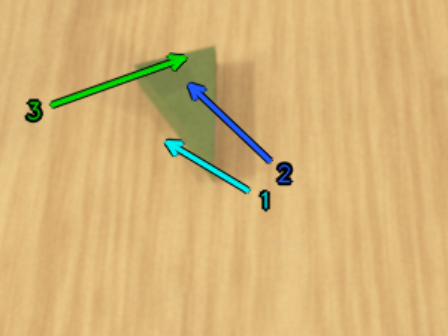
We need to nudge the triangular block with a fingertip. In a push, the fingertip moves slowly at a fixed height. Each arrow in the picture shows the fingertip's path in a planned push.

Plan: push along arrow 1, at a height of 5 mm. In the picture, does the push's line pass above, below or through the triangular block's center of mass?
Below it

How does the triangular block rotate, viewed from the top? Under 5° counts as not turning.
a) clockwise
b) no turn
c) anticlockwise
a
